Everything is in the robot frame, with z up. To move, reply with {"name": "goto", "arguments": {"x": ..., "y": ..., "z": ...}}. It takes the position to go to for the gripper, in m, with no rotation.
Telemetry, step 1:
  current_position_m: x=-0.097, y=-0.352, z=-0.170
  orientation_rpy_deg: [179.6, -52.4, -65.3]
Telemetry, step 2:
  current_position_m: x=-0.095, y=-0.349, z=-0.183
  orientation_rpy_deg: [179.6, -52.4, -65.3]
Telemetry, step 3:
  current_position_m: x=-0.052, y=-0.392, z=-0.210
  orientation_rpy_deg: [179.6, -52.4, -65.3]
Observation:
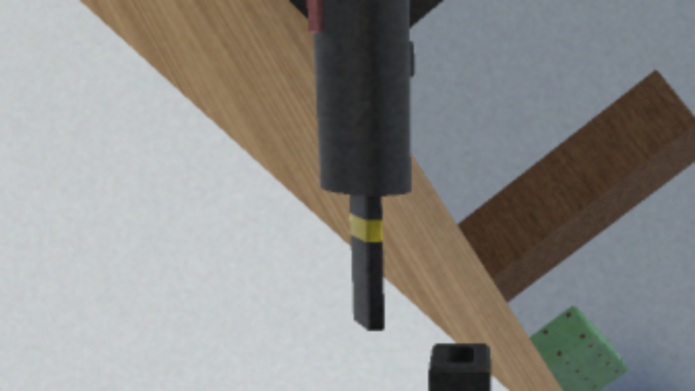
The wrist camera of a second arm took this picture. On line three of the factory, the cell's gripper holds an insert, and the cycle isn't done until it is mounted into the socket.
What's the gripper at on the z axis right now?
-0.210
